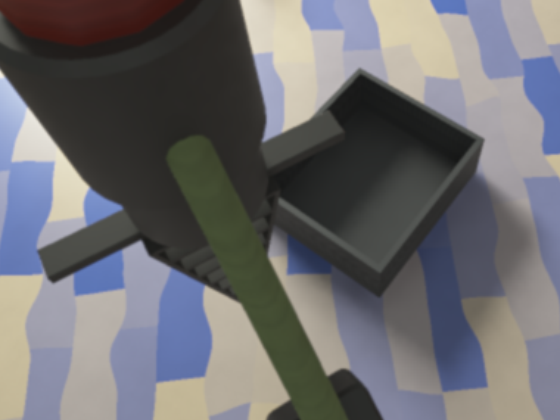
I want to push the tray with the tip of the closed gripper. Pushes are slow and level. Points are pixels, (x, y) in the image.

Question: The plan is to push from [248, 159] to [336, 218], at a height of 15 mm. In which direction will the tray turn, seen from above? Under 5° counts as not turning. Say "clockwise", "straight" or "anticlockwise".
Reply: anticlockwise
